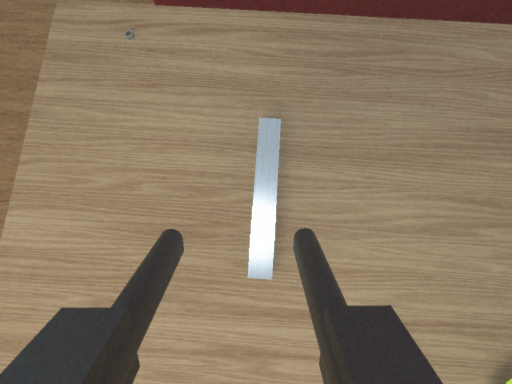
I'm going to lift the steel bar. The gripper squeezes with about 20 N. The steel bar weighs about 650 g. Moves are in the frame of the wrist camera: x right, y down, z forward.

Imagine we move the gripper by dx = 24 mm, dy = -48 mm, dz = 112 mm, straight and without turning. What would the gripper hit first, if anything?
Nothing

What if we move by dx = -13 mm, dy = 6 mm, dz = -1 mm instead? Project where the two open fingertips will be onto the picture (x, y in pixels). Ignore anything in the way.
[161, 253] and [272, 252]

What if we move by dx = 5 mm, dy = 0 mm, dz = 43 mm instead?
[205, 232] and [292, 232]

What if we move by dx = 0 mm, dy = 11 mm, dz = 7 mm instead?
[186, 258] and [291, 257]

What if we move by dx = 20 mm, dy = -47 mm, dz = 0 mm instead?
[214, 169] and [324, 168]

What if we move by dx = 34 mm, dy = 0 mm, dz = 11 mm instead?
[238, 240] and [341, 239]

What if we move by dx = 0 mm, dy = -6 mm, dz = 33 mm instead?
[195, 226] and [287, 226]

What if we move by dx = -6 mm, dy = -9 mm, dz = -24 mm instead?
[159, 235] and [288, 234]

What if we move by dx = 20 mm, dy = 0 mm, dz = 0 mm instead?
[215, 243] and [325, 242]
